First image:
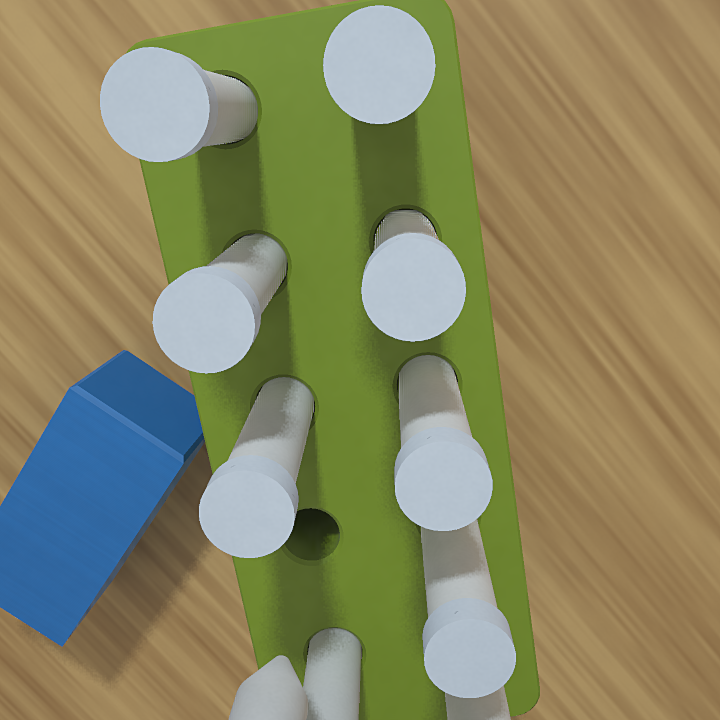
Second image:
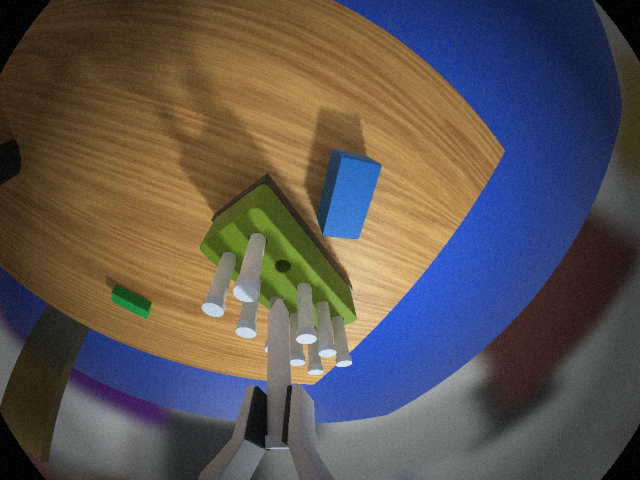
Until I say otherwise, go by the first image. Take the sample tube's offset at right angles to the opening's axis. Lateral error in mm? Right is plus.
-1.1 mm
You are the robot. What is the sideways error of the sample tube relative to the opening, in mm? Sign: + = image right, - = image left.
-1.1 mm
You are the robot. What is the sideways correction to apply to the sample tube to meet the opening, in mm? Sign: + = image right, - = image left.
+1.1 mm
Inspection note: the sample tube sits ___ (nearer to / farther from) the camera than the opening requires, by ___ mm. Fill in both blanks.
Farther from, 5.3 mm
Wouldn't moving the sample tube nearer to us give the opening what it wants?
Yes
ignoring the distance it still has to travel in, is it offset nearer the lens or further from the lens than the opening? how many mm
further from the lens, 5.3 mm
